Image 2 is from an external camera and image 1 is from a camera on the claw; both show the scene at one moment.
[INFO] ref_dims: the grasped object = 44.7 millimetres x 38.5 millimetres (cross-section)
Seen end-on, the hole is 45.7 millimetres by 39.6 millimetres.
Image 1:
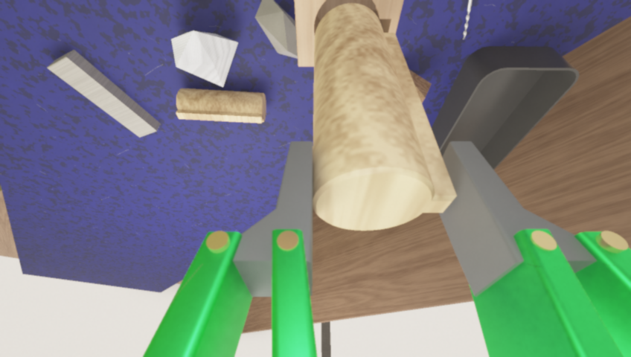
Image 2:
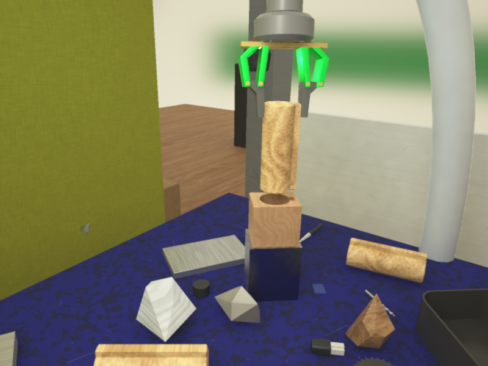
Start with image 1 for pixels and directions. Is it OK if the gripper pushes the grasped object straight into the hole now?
Yes. It's lined up and straight, so slide it straight in.
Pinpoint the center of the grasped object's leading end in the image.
(347, 40)
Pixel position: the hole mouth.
(346, 28)
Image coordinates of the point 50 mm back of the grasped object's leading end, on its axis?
(355, 94)
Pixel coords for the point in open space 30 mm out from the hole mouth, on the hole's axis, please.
(350, 54)
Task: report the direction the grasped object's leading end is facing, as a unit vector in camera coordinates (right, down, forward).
[0.00, -0.81, 0.59]
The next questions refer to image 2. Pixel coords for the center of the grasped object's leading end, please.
(275, 188)
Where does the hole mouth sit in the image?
(274, 199)
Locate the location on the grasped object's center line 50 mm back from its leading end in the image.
(277, 151)
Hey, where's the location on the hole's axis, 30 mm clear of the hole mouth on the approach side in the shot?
(275, 177)
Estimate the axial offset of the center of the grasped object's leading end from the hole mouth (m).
0.0142 m
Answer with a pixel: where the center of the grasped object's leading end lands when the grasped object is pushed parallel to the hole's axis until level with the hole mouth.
(274, 199)
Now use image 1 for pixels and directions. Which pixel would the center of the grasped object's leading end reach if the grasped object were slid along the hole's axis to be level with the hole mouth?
(346, 29)
